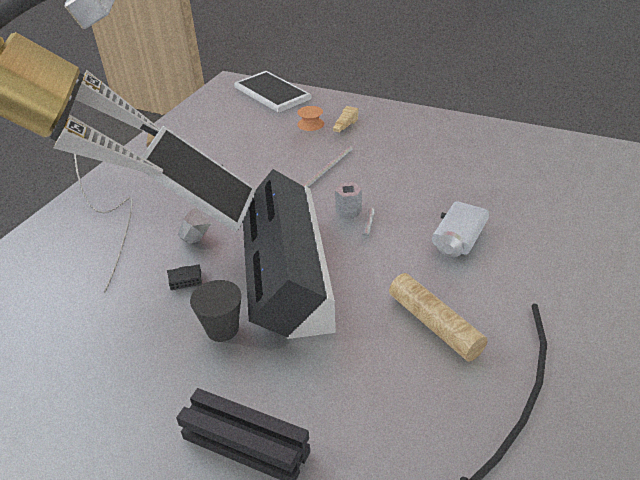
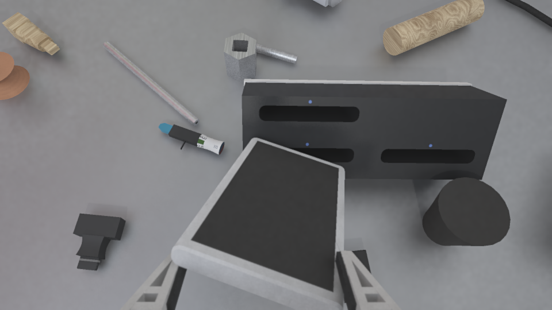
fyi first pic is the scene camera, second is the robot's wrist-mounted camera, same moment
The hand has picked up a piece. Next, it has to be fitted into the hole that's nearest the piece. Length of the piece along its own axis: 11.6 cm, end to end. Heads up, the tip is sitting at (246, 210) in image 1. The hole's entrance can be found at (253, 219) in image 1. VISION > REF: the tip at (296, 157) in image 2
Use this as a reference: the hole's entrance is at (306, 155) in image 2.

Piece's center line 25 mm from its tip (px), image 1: (226, 197)
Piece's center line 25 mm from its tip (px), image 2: (291, 174)
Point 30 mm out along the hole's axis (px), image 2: (312, 174)
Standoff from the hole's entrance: 9.0 mm
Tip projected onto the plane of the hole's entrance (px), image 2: (295, 152)
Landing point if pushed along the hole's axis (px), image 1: (253, 214)
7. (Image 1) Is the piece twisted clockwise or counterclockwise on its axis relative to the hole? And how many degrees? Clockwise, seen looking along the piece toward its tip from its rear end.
14.5° clockwise
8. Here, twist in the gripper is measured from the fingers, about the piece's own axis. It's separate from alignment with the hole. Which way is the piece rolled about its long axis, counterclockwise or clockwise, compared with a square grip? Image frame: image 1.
Clockwise
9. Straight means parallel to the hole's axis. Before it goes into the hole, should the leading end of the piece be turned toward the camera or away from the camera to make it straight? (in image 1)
away
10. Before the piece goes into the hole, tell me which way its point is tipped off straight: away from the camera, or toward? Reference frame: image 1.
Toward
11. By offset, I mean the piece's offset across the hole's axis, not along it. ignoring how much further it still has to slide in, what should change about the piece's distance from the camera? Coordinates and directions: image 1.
make it closer
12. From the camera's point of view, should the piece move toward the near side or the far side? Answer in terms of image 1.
Toward the near side.
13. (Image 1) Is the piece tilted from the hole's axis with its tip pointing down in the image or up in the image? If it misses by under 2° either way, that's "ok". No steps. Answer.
Down
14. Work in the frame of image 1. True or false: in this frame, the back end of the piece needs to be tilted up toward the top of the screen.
False
